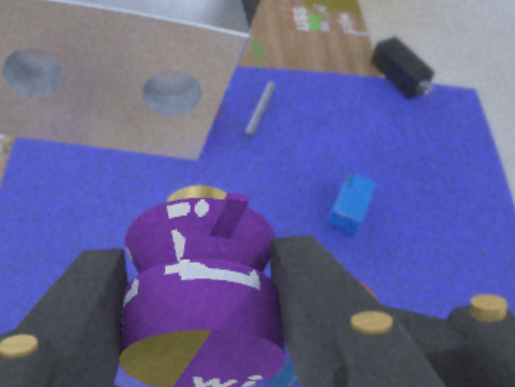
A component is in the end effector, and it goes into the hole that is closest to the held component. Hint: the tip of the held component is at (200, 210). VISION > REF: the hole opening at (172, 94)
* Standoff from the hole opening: 47.8 mm

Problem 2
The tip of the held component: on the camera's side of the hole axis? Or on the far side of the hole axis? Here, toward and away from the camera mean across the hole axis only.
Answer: Camera's side

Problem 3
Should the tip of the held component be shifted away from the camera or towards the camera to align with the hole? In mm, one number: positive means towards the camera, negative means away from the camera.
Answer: -7.1
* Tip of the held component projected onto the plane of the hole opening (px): (187, 73)

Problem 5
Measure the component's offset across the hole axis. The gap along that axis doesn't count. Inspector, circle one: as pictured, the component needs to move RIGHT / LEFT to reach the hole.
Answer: Left
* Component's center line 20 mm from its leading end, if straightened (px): (209, 294)
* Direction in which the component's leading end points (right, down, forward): [-0.07, -0.75, 0.66]
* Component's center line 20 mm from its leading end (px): (201, 292)

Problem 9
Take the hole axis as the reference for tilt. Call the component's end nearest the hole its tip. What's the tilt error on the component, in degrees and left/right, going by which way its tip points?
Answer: 4° right

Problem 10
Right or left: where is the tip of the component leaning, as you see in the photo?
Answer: right

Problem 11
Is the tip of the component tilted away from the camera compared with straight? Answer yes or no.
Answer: yes

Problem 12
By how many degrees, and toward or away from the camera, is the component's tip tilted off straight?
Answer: 3 degrees, away from the camera.
